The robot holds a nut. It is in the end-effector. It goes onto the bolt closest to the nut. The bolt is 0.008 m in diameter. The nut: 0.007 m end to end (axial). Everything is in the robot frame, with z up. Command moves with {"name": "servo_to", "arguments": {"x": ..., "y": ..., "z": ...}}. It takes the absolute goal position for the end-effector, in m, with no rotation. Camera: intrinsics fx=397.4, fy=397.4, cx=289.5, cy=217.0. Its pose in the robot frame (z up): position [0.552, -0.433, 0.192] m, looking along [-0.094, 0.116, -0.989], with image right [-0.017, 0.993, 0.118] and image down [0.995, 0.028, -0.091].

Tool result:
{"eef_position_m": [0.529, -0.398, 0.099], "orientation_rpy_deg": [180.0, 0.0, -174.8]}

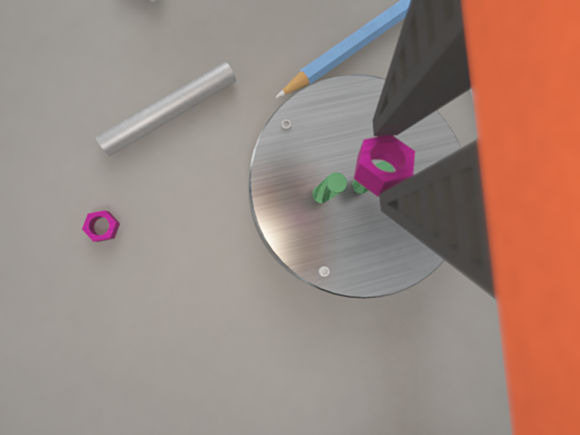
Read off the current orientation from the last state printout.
[180.0, 0.0, -174.8]

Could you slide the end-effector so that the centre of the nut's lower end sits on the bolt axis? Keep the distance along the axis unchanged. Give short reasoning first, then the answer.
Now at [0.529, -0.398, 0.099]
Move by [-0.006, -0.001, 0.000]
x: 0.529 - 0.006 = 0.523
y: -0.398 - 0.001 = -0.399
z: 0.099 + 0.000 = 0.099
Answer: {"name": "servo_to", "arguments": {"x": 0.523, "y": -0.399, "z": 0.099}}

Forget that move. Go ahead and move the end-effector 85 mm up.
{"name": "servo_to", "arguments": {"x": 0.529, "y": -0.398, "z": 0.184}}
